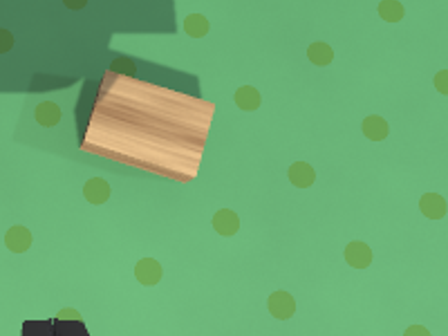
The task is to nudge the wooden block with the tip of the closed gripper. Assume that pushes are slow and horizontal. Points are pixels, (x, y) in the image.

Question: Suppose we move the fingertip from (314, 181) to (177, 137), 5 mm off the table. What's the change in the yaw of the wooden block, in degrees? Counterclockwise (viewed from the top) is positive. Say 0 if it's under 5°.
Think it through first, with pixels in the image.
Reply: In the image, it goes mostly left.
The center of mass is at (146, 127).
The push's line passes through the center of mass.
Pushing left, through the center of mass, slides it with almost no turn.
Answer: 0
